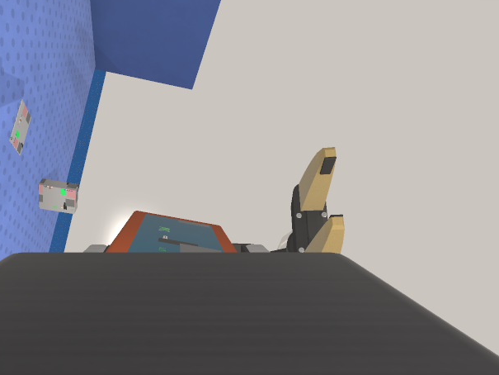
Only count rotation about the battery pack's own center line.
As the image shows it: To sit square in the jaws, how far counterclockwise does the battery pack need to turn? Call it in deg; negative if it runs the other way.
10

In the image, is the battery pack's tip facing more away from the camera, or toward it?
away

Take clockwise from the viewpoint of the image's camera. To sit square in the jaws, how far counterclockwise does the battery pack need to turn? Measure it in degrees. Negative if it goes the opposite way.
10
